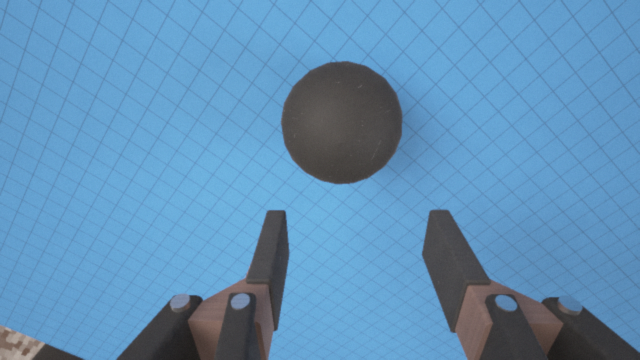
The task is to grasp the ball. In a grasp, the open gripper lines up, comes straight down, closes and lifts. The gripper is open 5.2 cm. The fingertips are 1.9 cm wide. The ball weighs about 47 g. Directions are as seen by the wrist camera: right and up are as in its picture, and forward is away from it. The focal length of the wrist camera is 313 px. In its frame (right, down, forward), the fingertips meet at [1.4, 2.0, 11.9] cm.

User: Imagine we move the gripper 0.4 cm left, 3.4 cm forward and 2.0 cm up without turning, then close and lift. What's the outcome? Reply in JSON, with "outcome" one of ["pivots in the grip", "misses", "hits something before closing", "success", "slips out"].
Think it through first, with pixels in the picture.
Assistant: Open fingertips: [286, 181] and [392, 180]
Their height above the table: 2.7 cm
Way in: clear.
The fingers overlap it by 1.8 cm from their tips.
They meet a corner or a slope.
That's too steep for friction to hold.
Answer: {"outcome": "slips out"}
